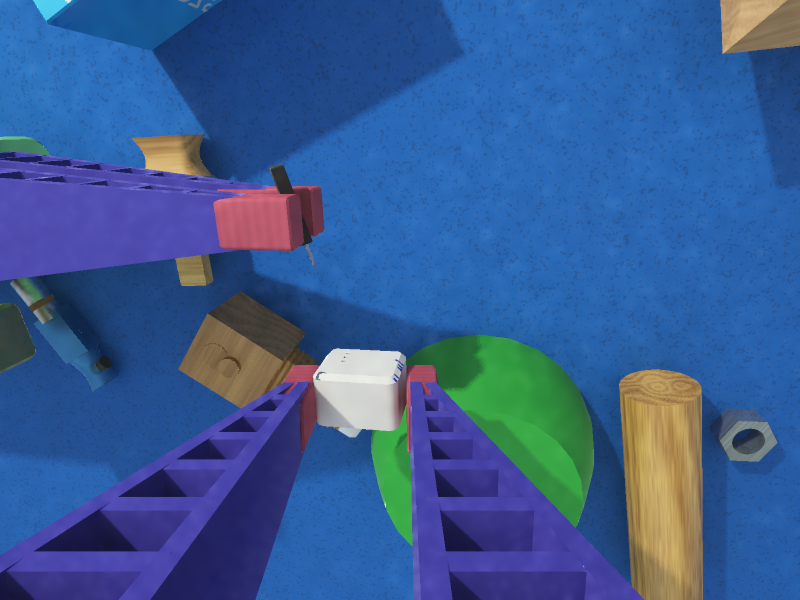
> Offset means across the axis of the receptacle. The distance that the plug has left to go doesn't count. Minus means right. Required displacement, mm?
-7.1 mm

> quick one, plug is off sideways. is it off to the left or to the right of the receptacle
to the left

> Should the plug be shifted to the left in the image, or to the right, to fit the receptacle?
It should be shifted to the right.

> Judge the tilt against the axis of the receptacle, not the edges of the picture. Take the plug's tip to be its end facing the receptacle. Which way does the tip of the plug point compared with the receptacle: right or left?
Right

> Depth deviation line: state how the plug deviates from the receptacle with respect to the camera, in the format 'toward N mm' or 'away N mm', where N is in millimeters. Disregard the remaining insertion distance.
away 8.1 mm

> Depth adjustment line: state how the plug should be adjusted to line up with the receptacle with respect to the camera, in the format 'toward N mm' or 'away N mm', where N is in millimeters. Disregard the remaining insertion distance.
toward 8.1 mm

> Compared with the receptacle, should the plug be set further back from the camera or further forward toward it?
Further forward
